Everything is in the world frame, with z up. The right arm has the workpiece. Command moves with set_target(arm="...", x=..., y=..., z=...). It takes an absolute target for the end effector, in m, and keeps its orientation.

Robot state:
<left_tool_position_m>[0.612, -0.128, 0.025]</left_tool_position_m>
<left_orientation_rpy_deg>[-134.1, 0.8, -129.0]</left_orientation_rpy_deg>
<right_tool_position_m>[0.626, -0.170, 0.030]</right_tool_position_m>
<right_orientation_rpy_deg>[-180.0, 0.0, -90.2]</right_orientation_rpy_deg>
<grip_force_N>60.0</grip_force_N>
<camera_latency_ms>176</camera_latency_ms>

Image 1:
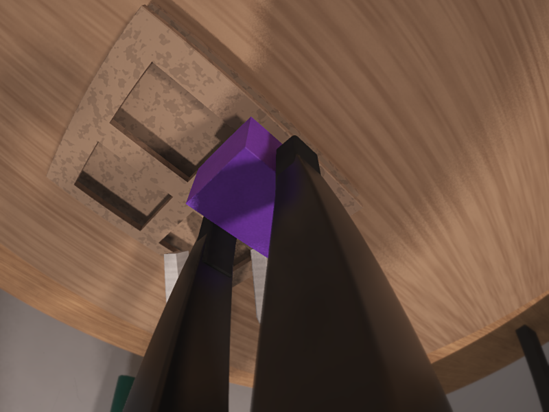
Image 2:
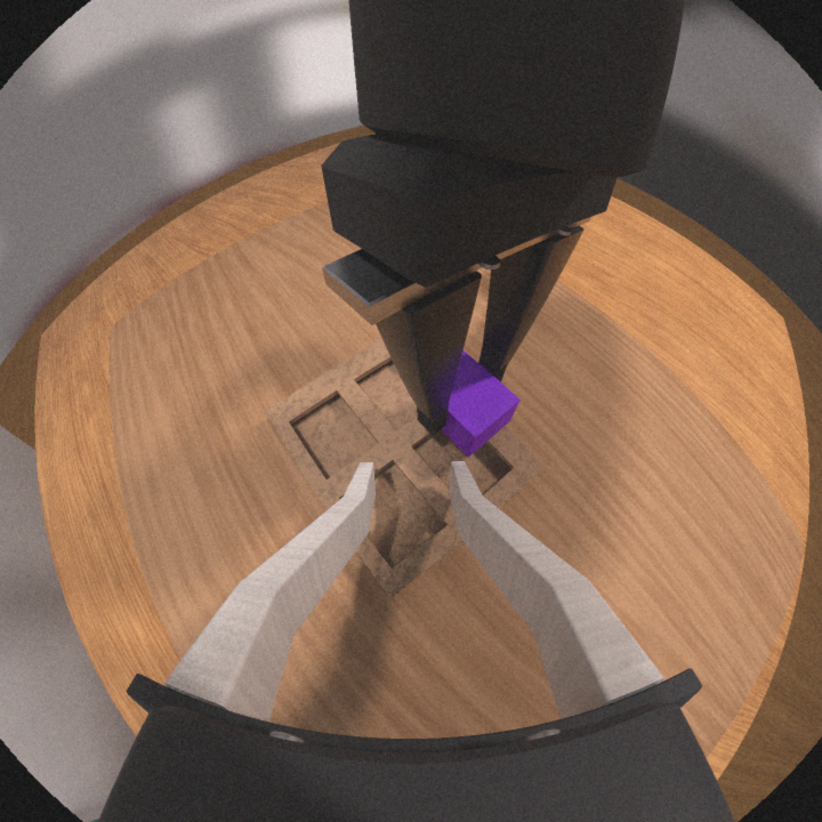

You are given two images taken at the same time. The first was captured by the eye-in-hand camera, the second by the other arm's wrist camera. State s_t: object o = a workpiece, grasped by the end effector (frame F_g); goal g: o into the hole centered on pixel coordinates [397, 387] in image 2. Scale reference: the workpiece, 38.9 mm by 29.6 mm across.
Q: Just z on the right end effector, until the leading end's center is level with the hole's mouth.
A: set_target(arm="right", x=0.626, y=-0.170, z=0.022)
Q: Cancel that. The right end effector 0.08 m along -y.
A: set_target(arm="right", x=0.626, y=-0.250, z=0.030)
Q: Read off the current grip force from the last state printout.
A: 60.0 N
